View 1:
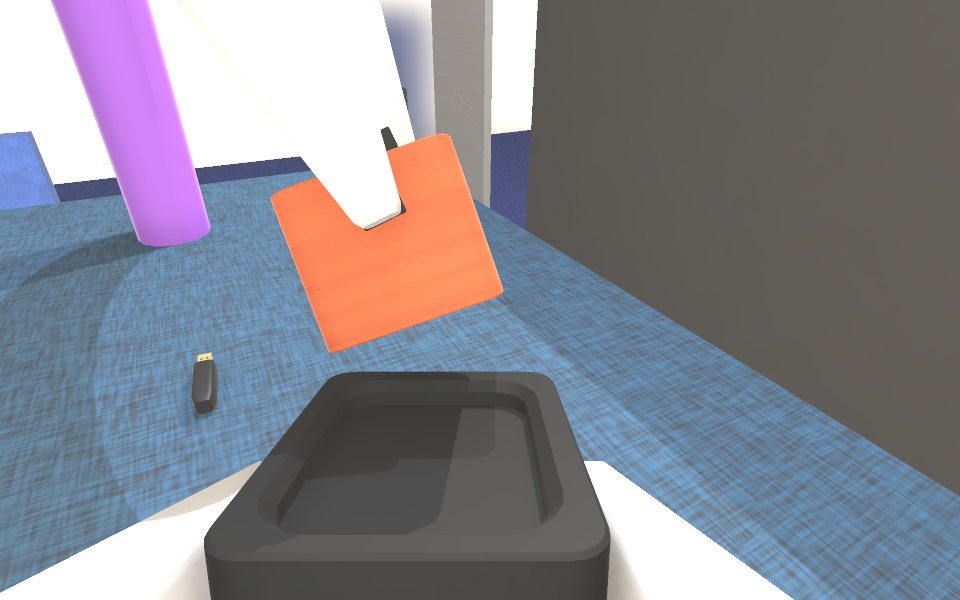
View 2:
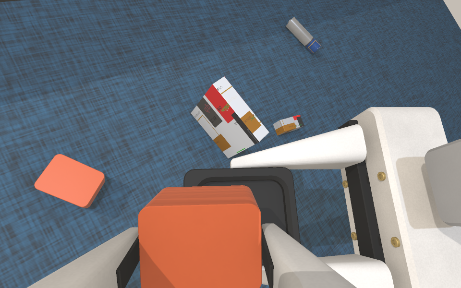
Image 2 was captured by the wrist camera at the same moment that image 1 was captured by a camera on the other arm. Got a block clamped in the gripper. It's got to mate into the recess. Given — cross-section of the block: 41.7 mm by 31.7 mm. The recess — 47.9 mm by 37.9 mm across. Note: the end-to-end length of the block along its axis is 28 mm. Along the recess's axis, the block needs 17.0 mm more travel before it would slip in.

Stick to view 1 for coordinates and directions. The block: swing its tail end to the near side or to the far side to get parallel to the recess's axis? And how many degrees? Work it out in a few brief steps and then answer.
If it were straight, the block would be seen about 77° from end-on
It's seen about 86° from end-on
Its tail end leans 86 - 77 = 9° to the far side, so its leading end points to the near side
=> Near side, 9 degrees
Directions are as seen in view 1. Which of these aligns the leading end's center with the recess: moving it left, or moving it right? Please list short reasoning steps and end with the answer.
Leading end at [428, 310], recess at [425, 435]
Gap along the axis ≈ 17.0 mm
Pushed straight in, it lands at [429, 389]
Its miss has a component of 5.5 px right
Scale that way ≈ 5.27 px/mm
Offset = 5.5 / 5.27 = 1.0 mm
=> Left
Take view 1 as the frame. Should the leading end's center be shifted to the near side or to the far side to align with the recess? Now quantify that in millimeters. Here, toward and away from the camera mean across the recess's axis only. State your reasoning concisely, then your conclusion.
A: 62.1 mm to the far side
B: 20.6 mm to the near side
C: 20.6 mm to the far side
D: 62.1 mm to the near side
Leading end at [428, 310], recess at [425, 435]
Gap along the axis ≈ 17.0 mm
Pushed straight in, it lands at [429, 389]
Its miss has a component of 45.3 px to the far side
Scale that way ≈ 2.2 px/mm
Offset = 45.3 / 2.2 = 20.6 mm
=> B
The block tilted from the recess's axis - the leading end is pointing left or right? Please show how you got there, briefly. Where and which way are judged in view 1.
Leading end at [428, 310]
10 mm back along its center line: [411, 264]
If it were straight, that would be at [426, 261]
The difference has a component of 15.8 px left
At about 5.02 px/mm, that's 15.8 / 5.02 = 3.1 mm
Its tail end leans asin(3.1 / 10) = 18° that way, so its leading end points right
=> Right
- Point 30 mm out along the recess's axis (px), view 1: [421, 261]
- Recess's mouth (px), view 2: [244, 215]
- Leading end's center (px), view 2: [206, 220]
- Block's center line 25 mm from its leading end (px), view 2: [201, 247]
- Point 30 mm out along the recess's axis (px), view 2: [257, 215]
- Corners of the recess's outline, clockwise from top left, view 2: [198, 181], [284, 178], [291, 251], [199, 257]
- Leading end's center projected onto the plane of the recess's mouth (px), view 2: [205, 220]
